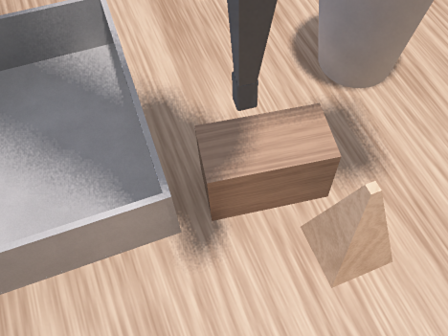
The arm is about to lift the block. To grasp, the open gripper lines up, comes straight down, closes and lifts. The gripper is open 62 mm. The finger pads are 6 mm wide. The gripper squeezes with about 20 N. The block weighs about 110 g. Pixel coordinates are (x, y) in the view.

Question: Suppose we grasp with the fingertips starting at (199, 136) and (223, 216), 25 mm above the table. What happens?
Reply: It's held firmly, and lifts cleanly.
